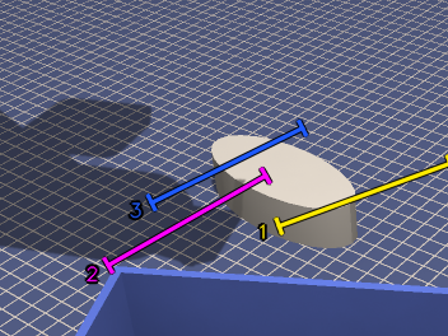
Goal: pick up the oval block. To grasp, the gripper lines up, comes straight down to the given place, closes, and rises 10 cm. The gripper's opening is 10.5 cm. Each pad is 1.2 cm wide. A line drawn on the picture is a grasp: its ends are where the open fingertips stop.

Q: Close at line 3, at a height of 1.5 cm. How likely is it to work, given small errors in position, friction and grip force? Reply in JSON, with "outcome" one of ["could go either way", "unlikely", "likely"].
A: {"outcome": "likely"}
